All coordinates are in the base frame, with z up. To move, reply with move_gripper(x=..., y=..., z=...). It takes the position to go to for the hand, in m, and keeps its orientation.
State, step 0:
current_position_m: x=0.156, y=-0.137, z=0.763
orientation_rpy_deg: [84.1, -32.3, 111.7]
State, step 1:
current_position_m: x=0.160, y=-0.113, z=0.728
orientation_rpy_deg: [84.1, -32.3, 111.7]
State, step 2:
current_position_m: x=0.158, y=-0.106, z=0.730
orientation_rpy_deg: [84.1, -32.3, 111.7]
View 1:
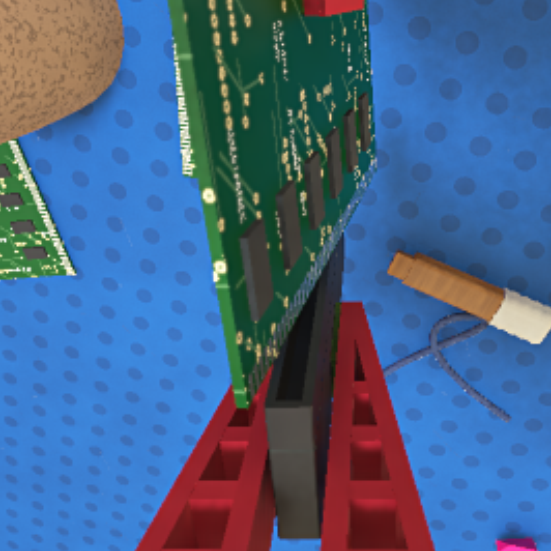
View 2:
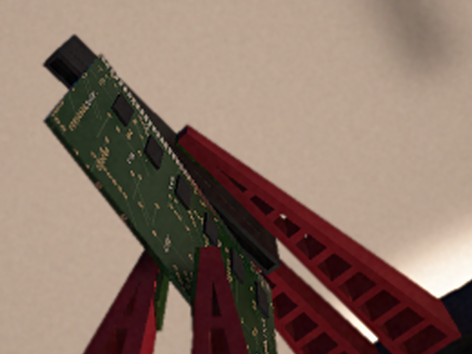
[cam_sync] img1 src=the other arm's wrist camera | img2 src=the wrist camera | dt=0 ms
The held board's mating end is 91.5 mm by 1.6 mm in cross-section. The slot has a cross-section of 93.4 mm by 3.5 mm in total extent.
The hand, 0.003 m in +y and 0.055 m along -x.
move_gripper(x=0.103, y=-0.103, z=0.730)
